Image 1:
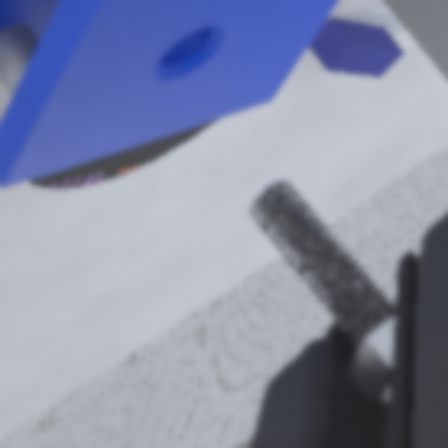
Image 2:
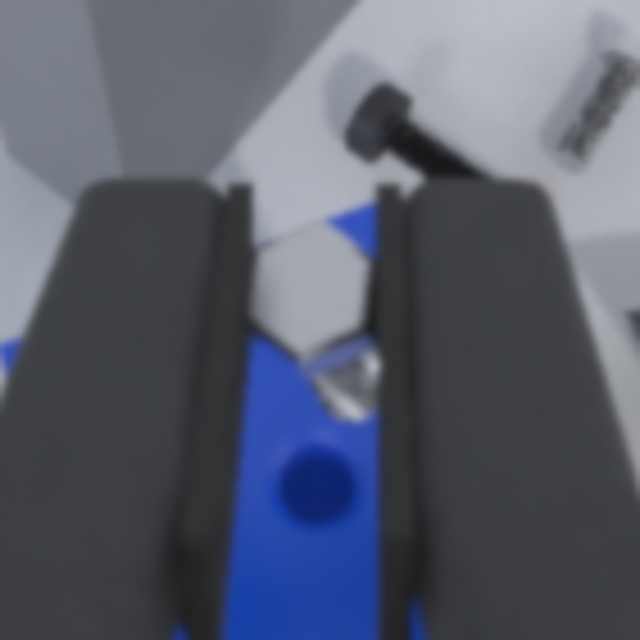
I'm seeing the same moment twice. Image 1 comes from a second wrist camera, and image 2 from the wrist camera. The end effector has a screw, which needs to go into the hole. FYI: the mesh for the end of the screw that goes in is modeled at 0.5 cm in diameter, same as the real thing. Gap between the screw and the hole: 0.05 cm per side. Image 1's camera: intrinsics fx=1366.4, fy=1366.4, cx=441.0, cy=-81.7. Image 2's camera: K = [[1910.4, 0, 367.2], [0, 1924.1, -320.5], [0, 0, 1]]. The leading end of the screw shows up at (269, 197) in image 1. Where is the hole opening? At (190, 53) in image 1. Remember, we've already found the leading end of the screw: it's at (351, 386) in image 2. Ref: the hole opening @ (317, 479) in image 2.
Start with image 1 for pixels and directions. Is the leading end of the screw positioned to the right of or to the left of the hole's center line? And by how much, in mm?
left, 1.9 mm

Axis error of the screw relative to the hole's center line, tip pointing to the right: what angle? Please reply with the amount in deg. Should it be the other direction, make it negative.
-4

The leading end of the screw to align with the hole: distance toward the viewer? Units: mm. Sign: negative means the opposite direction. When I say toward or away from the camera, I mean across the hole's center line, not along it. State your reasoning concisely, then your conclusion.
Image 1: tip at (269, 197), hole at (190, 53)
Image 2: tip at (351, 386), hole at (317, 479)
Let g be the gap along the axis, d the offset away from image 1's camera, and s the offset to the right in image 1
s ≈ -1.9 mm
In image 1 it looks 15.2 mm out along the axis: 0.91 g + 0.41 d = 15.2
In image 2 it looks 5.8 mm out along the axis: 0.31 g + 0.82 d + 0.48 s = 5.8
Solving: g = 15.7 mm, d = 2.3 mm
So: 2.3

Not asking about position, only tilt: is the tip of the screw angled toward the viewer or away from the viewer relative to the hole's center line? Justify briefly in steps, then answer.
If it were straight, the screw would be seen about 72° from end-on
It's seen about 65° from end-on
Its tail end leans 72 - 65 = 7° toward the viewer, so its tip points away from the viewer
So: away
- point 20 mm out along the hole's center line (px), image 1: (308, 215)
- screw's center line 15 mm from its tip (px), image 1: (368, 315)
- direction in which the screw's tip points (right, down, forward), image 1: [-0.64, -0.60, 0.48]
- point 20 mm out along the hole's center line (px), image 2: (311, 382)
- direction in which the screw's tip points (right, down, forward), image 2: [0.11, 0.57, 0.81]
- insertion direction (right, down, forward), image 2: [0.00, 0.65, 0.76]
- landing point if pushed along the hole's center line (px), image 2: (352, 462)
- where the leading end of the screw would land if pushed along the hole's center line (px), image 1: (180, 72)
